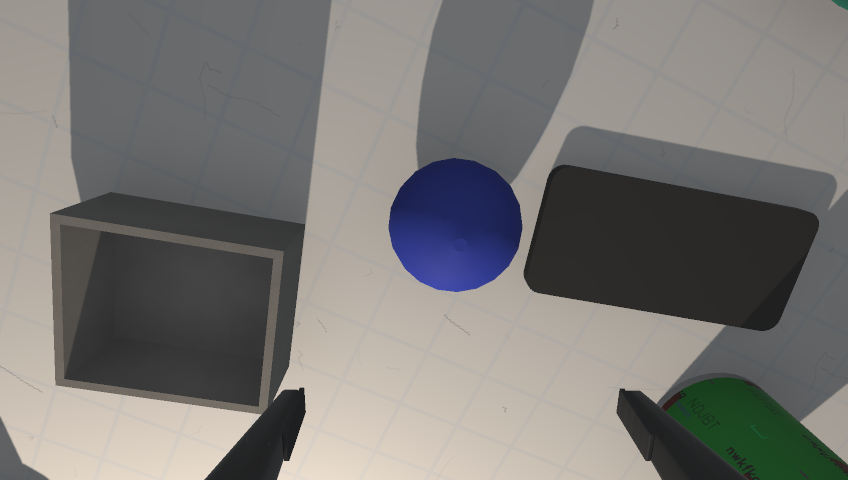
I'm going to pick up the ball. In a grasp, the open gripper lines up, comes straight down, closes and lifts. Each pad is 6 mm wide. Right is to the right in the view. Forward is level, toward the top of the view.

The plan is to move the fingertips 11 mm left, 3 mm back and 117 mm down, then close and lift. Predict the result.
A finger hits the ball on the way in.

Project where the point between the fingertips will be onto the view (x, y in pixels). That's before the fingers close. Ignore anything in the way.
[414, 245]

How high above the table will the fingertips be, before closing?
40 mm

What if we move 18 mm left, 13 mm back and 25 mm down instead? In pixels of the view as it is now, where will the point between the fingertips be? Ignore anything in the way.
[384, 388]

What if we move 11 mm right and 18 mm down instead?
[500, 355]
